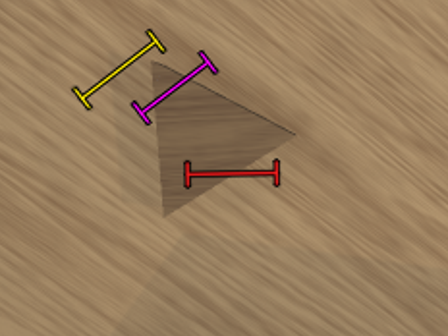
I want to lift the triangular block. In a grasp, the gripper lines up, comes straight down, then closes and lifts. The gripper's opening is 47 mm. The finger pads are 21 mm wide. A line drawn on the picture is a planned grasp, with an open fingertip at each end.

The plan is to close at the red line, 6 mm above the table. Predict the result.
A finger hits the triangular block on the way in.
